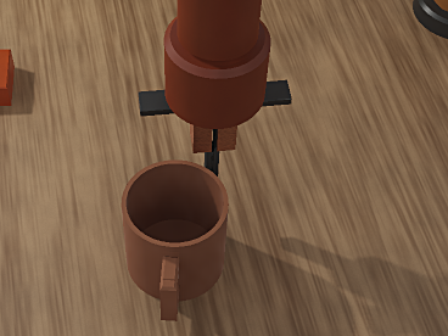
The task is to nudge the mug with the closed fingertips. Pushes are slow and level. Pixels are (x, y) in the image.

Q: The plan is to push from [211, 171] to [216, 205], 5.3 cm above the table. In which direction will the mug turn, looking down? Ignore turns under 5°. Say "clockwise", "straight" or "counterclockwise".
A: clockwise
